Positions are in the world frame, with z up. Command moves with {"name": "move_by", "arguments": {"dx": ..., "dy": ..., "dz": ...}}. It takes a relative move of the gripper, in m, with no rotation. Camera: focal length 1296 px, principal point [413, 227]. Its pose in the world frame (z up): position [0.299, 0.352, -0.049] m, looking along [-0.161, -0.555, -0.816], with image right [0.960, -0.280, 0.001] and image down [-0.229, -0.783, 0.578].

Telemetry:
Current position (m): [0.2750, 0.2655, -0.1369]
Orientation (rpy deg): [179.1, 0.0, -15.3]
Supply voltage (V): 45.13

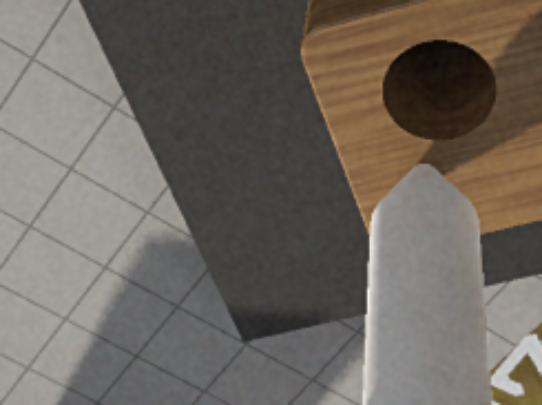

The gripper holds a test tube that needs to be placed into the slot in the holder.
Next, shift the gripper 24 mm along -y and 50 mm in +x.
{"name": "move_by", "arguments": {"dx": 0.0500, "dy": -0.0240, "dz": 0.0000}}

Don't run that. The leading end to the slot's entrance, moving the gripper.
{"name": "move_by", "arguments": {"dx": 0.0051, "dy": 0.0108, "dz": -0.0002}}
